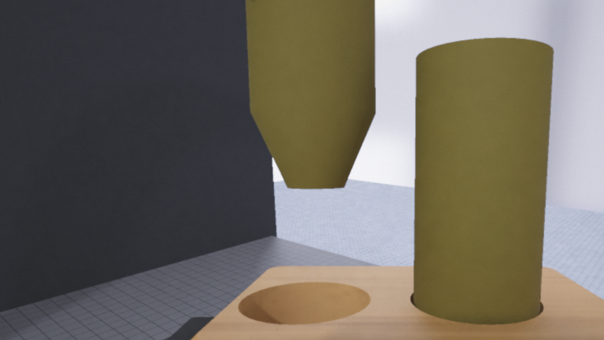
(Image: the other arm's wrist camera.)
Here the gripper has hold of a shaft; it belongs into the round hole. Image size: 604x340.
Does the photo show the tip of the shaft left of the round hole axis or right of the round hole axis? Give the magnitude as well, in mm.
2.9 mm right
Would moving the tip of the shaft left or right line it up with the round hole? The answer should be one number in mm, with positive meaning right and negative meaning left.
-2.9
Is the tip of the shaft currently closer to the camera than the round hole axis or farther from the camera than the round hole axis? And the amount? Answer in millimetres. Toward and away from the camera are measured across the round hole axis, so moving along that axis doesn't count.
5.4 mm farther
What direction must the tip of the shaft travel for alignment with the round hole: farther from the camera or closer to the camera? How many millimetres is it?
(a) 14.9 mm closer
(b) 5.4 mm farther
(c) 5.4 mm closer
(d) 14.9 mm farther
c
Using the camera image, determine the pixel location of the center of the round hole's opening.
(306, 299)
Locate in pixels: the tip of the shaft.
(316, 187)
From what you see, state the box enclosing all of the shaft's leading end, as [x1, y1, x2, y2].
[287, 186, 344, 189]
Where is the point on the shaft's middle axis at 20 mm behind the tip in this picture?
(314, 99)
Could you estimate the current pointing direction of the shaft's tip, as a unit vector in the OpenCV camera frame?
[0.00, 0.99, 0.13]
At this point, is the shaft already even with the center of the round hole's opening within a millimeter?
no
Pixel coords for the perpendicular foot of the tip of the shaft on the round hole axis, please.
(303, 189)
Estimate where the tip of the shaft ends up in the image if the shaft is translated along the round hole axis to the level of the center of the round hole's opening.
(318, 292)
